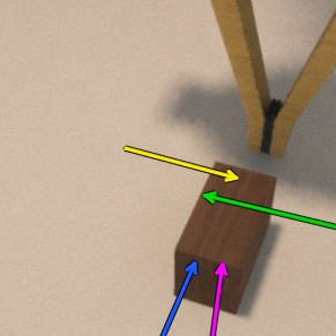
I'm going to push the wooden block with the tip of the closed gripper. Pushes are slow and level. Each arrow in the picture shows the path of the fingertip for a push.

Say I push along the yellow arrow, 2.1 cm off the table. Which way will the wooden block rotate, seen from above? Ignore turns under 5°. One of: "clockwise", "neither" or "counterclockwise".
clockwise
